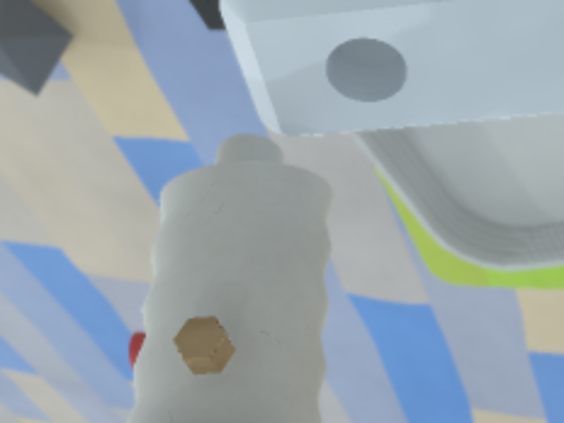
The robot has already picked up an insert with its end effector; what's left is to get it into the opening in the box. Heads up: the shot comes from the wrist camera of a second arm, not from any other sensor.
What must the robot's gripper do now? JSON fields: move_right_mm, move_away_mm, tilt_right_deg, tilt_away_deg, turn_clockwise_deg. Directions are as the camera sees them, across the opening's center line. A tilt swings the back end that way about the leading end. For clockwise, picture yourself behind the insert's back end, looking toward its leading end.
{"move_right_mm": 9.1, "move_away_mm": -10.3, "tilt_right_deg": -2, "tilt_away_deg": -4, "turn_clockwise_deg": 0}
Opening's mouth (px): [366, 71]
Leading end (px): [251, 154]
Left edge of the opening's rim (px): [325, 65]
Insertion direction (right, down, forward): [0.02, -0.82, 0.58]
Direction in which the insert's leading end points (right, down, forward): [-0.01, -0.86, 0.51]
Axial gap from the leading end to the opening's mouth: 1.7 mm
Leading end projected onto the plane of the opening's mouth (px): [253, 141]
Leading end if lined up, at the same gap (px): [365, 84]
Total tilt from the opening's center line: 5°
